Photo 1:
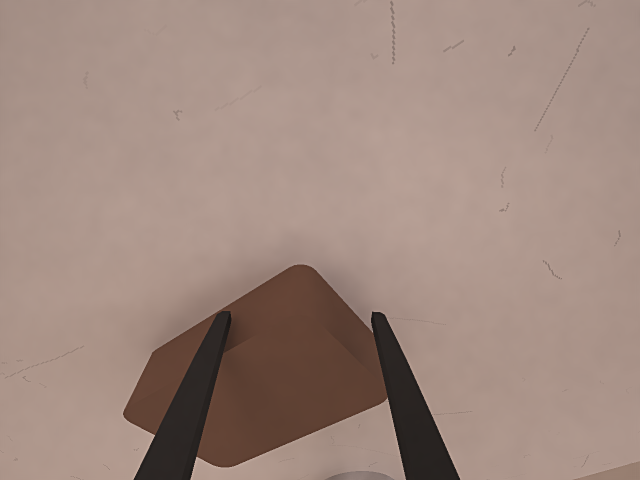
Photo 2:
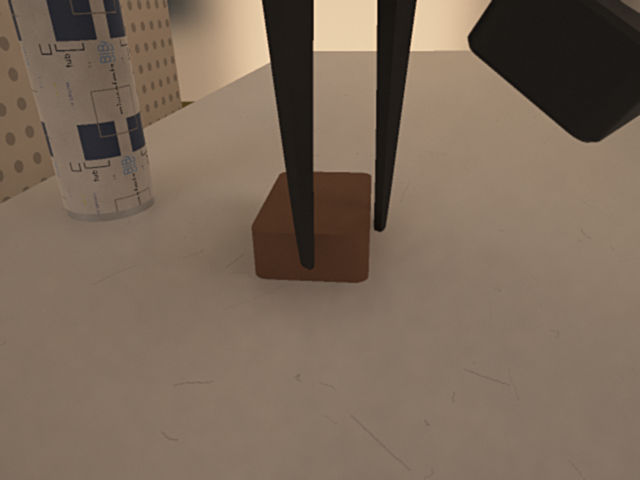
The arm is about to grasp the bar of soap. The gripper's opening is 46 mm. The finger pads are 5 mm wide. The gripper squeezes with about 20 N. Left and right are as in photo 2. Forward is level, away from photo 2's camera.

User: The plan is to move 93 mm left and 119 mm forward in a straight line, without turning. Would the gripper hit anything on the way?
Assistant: Yes
